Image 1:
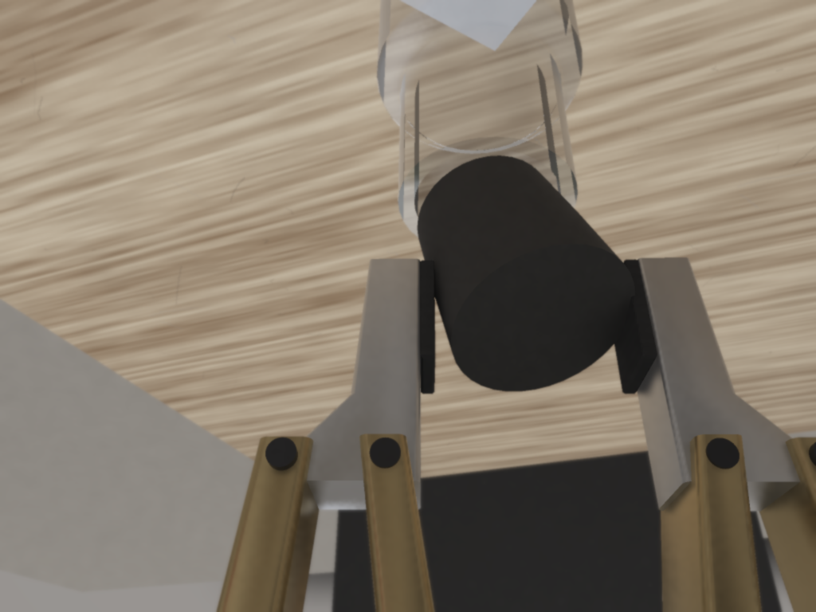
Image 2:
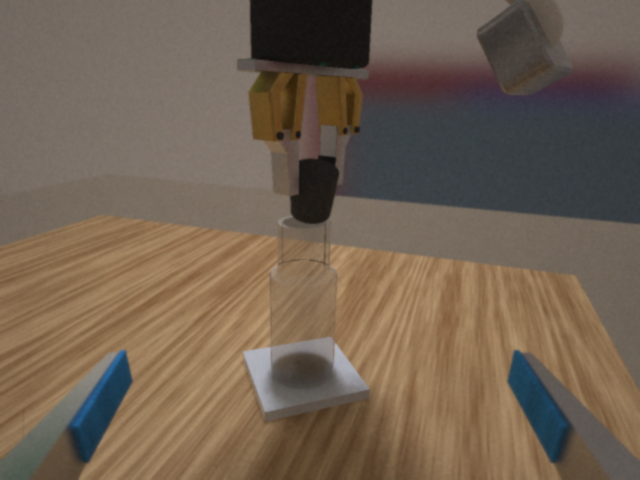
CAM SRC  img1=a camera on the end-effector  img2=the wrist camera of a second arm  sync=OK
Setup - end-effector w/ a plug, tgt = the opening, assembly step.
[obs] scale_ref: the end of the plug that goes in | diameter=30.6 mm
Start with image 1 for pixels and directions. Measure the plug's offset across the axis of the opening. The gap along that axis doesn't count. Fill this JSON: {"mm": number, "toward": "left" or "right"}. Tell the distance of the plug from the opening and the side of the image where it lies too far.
{"mm": 0.7, "toward": "left"}
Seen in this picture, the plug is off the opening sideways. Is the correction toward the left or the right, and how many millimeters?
Toward the right, 0.7 mm
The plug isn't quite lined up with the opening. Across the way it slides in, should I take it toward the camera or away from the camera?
away
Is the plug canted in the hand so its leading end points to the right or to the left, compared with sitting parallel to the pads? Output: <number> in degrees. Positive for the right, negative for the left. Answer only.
-14
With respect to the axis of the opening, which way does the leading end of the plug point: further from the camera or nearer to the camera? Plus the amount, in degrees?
further, 15°
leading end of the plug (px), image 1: (484, 218)
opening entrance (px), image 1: (487, 202)
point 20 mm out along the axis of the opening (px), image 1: (492, 279)
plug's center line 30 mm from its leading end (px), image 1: (538, 313)
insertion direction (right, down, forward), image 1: [0.01, -0.84, 0.54]
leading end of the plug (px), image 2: (310, 211)
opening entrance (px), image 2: (304, 222)
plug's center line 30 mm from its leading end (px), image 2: (314, 174)
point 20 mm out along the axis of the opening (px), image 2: (304, 194)
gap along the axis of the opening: 8.1 mm
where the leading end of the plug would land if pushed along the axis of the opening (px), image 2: (310, 223)
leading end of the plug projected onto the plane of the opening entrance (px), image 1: (482, 188)
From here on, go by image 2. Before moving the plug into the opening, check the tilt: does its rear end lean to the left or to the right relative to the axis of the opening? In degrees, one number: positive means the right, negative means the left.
4
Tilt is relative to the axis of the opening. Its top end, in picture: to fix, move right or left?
left
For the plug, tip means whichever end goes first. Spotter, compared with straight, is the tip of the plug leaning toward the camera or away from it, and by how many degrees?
Away from the camera, 21°
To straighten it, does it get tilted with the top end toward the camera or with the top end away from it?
Top away
